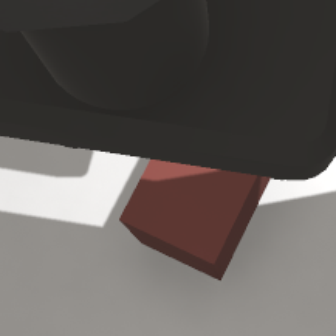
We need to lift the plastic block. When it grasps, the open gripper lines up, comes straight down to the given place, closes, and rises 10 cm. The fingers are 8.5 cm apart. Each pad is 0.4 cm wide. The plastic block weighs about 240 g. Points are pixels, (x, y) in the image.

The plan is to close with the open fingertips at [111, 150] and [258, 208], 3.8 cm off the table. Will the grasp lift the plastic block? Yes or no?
Yes
